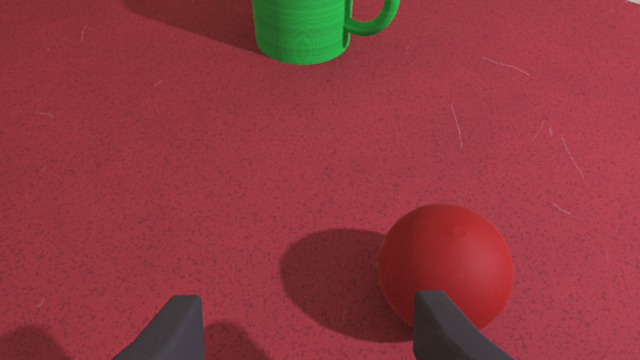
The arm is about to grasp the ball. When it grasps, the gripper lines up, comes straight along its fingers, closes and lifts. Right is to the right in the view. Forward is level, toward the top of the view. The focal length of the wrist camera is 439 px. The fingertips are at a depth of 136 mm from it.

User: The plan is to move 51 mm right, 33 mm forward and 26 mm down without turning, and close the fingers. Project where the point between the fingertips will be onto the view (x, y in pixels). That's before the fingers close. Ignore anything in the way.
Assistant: [437, 272]

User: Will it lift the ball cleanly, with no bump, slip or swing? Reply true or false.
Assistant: true

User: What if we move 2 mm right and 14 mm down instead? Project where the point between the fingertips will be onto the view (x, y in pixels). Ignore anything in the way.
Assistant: [313, 342]

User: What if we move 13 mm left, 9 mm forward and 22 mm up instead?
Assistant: [264, 261]

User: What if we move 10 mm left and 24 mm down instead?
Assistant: [282, 352]
